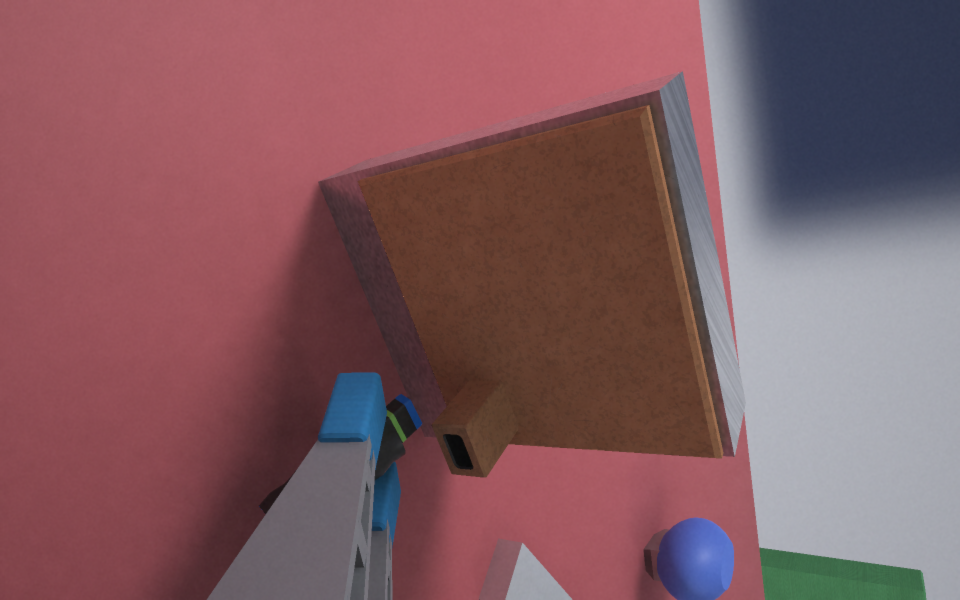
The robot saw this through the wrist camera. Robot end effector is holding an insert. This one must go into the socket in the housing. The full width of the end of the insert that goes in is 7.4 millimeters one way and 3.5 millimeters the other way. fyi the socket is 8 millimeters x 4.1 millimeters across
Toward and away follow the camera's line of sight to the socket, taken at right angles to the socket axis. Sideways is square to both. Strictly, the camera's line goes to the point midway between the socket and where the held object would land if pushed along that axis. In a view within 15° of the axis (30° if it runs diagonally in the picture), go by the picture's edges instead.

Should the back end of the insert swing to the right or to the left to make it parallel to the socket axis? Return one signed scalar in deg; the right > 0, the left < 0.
7
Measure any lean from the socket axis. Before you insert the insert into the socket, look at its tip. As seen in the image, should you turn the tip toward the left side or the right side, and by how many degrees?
The left side, 7 degrees
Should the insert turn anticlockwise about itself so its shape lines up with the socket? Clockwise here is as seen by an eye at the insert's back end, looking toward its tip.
Yes
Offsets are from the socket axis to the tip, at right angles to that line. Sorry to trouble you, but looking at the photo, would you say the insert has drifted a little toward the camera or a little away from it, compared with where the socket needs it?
toward
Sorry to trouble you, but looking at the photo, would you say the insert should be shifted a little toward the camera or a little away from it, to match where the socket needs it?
away
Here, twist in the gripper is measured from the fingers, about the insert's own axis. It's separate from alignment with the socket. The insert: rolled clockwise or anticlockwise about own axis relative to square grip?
Anticlockwise
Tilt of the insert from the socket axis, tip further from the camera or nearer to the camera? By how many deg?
22° nearer
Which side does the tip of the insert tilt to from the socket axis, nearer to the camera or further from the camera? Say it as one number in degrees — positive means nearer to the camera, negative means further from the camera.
22
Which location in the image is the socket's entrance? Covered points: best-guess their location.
[458, 451]
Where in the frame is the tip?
[411, 408]
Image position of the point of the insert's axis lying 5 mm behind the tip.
[392, 426]
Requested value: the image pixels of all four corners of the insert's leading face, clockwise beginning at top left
[399, 392], [410, 399], [423, 425], [412, 418]
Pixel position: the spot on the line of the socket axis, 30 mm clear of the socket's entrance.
[367, 572]
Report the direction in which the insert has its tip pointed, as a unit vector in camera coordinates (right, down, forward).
[0.68, -0.57, 0.46]
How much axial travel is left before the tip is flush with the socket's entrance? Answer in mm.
2.3 mm
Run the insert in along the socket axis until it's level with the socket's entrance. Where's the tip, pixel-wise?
[418, 401]
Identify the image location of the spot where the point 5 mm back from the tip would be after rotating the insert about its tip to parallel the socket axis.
[397, 424]
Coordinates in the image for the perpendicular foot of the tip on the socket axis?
[452, 459]
